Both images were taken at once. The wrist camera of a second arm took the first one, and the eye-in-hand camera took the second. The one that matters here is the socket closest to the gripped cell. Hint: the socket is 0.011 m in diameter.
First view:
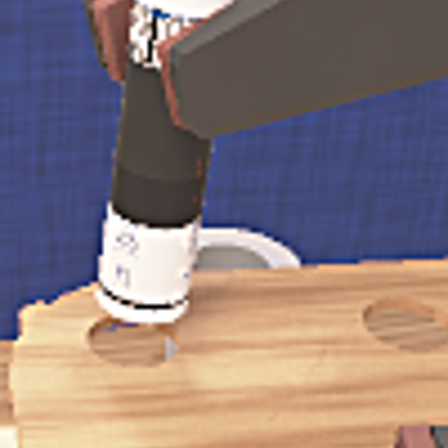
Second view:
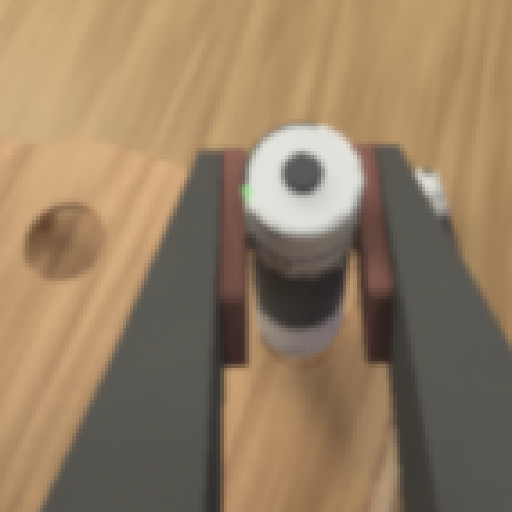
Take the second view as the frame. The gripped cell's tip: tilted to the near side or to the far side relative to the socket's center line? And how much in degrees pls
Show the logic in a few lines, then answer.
Tip at (298,312)
30 mm back along its center line: (301,229)
If it were straight, that would be at (293,202)
The difference has a component of 26.9 px to the near side
At about 9.4 px/mm, that's 26.9 / 9.4 = 2.9 mm
Its upper end leans asin(2.9 / 30) = 6° that way, so its tip points to the far side
Answer: 6° to the far side

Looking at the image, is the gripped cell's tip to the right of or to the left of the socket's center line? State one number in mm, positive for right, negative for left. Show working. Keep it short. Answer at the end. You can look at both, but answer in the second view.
Tip at (298,312), socket at (302,324)
Gap along the axis ≈ 5.4 mm
Pushed straight in, it lands at (299,328)
Its miss has a component of 3.0 px left
Scale that way ≈ 7.91 px/mm
Offset = 3.0 / 7.91 = 0.4 mm
Answer: -0.4

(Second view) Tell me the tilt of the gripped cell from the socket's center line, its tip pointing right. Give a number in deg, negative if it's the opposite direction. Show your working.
Tip at (298,312)
30 mm back along its center line: (301,229)
If it were straight, that would be at (293,202)
The difference has a component of 6.1 px right
At about 10.05 px/mm, that's 6.1 / 10.05 = 0.6 mm
Its upper end leans asin(0.6 / 30) = 1° that way, so its tip points left
Answer: -1

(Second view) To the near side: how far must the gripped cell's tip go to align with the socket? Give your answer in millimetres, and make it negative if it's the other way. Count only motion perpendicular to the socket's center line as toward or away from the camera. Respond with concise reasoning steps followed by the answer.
The second view: tip at (298,312), socket at (302,324)
The first view: tip at (141,302), socket at (133,339)
Let g be the gap along the axis, d the offset away from the second view's camera, and s the offset to the right in the second view
s ≈ -0.4 mm
In the second view it looks 1.3 mm out along the axis: 0.34 g + 0.94 d = 1.3
In the first view it looks 4.4 mm out along the axis: 0.81 g - 0.33 d + 0.49 s = 4.4
Solving: g = 5.4 mm, d = -0.6 mm
Answer: -0.6

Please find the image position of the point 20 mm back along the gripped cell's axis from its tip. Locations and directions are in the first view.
(163,147)

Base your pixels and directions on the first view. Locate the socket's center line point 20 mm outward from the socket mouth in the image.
(142,194)

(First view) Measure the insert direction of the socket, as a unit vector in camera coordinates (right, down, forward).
[-0.02, 0.87, 0.49]

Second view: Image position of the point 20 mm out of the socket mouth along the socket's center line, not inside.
(299,259)

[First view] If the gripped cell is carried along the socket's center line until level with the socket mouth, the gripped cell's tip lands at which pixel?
(138,339)
